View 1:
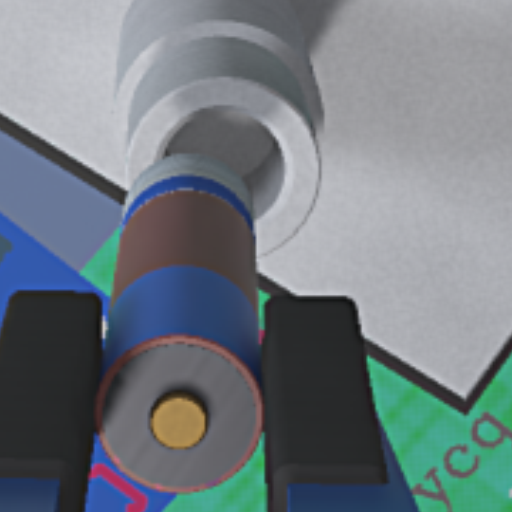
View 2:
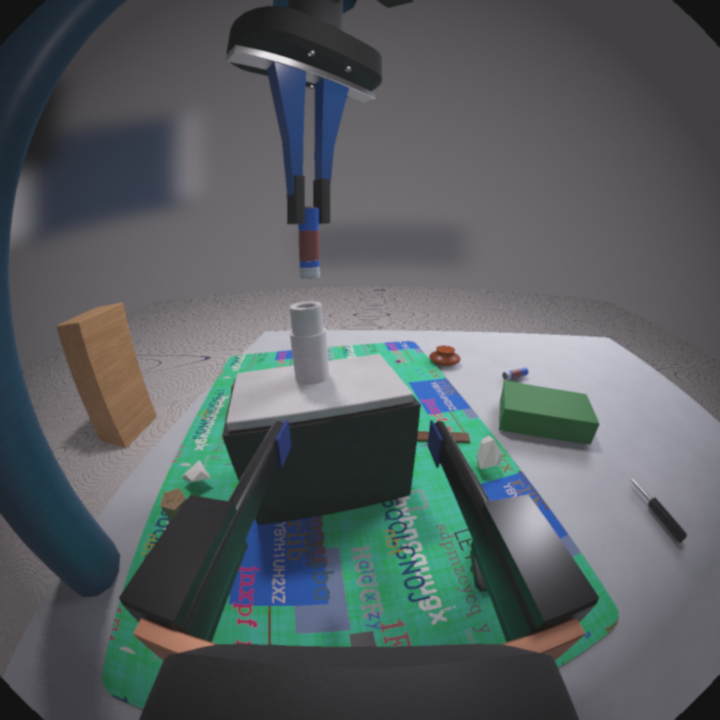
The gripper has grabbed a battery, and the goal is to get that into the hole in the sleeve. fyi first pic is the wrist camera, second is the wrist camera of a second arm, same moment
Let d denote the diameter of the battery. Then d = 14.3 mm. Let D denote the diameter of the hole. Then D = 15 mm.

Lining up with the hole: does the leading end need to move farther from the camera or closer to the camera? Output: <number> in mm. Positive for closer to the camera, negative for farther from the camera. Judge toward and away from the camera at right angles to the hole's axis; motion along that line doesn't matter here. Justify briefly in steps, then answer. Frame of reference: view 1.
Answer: View 1: leading end at (188, 215), hole at (223, 173)
View 2: leading end at (309, 277), hole at (305, 305)
Let g be the gap along the axis, d the offset away from view 1's camera, and s the offset to the right in view 1
s ≈ -4.3 mm
In view 1 it looks 4.1 mm out along the axis: 0.32 g + 0.95 d + 0.03 s = 4.1
In view 2 it looks 19.5 mm out along the axis: 0.97 g + 0.17 d - 0.15 s = 19.5
Solving: g = 19.8 mm, d = -2.2 mm
=> -2.2
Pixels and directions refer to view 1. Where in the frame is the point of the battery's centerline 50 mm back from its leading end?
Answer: (179, 416)
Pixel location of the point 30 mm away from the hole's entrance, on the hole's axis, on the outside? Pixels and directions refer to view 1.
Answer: (233, 264)
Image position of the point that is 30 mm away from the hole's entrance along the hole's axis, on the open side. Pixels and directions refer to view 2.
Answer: (302, 264)
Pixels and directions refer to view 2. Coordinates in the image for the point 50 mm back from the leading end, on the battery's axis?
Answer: (308, 208)
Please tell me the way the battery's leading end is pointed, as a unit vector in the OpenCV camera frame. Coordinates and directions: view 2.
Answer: [0.00, 0.92, 0.40]
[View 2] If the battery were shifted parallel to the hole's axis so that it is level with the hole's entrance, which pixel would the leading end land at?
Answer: (311, 304)
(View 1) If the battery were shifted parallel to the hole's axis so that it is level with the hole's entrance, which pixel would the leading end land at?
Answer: (186, 158)
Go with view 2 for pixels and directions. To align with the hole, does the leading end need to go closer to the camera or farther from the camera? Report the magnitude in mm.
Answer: Closer, 1.3 mm
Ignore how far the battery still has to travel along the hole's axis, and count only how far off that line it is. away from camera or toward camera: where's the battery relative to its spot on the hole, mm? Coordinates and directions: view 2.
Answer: away from camera, 1.3 mm
